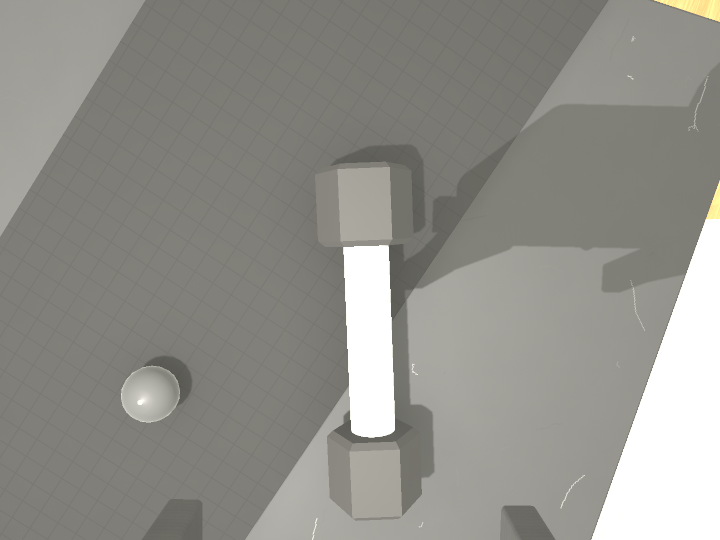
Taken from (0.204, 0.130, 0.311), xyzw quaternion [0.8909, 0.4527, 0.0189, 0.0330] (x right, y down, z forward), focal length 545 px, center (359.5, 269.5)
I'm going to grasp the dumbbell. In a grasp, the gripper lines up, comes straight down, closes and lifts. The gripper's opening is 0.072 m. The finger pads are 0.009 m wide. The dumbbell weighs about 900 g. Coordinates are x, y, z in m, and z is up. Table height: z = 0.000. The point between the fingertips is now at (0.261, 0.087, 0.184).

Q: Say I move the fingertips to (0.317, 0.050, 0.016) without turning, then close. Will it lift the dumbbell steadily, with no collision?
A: No.

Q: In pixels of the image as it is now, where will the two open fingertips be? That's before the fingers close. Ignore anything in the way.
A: (296, 474) and (425, 476)

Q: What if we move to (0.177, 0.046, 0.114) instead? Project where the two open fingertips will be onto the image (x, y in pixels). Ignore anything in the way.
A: (28, 303) and (226, 307)

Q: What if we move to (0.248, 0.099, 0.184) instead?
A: (208, 450) and (508, 455)

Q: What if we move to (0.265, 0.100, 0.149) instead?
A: (276, 444) and (511, 449)
